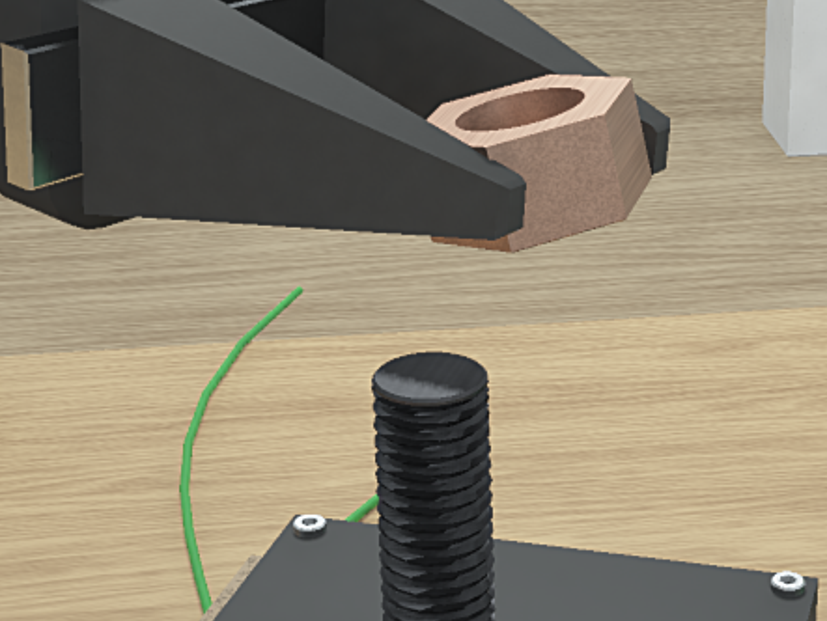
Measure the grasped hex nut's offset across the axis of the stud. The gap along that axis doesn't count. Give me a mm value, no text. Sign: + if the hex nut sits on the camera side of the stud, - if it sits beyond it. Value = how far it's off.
2.9

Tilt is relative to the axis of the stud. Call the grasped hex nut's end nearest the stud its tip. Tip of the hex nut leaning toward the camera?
Yes

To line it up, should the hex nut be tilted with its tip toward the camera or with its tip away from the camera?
Tilt it 3° with its tip away from the camera.

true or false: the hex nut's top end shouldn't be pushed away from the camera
true

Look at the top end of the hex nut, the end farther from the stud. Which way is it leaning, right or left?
Left

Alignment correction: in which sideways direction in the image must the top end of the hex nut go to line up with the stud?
Right

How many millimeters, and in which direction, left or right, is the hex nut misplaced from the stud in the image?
19.0 mm, right

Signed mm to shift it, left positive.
19.0 mm

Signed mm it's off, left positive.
-19.0 mm
